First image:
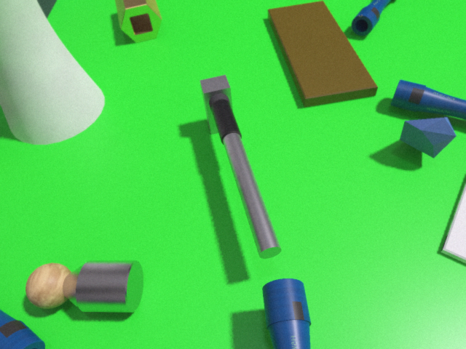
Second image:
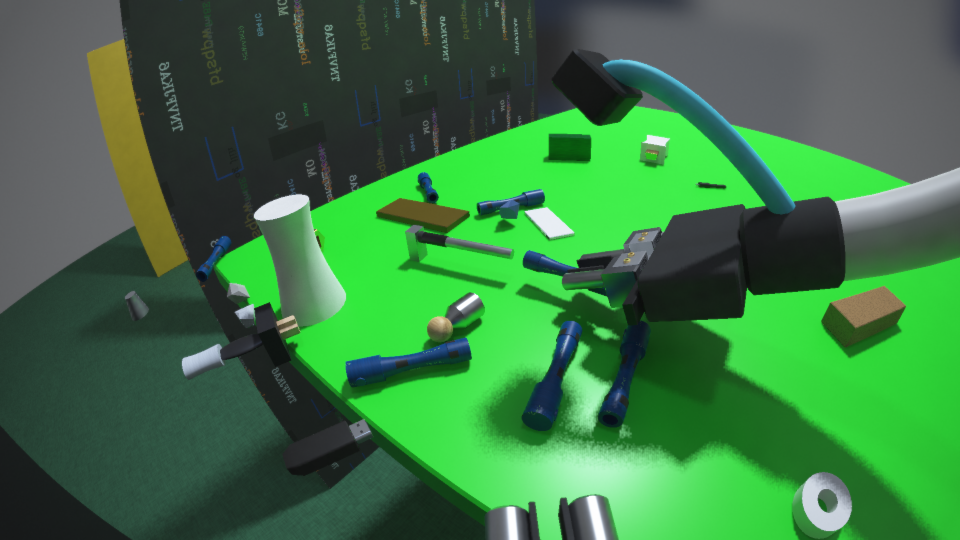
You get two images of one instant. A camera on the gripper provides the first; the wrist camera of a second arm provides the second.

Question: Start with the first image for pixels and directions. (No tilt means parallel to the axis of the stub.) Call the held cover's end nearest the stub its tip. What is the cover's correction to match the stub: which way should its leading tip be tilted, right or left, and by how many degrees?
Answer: Left, 10 degrees

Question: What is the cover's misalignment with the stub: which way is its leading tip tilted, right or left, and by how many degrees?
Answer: Right, 10 degrees

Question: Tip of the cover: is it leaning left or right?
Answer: Right.

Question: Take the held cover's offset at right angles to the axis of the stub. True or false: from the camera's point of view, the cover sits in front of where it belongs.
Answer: False
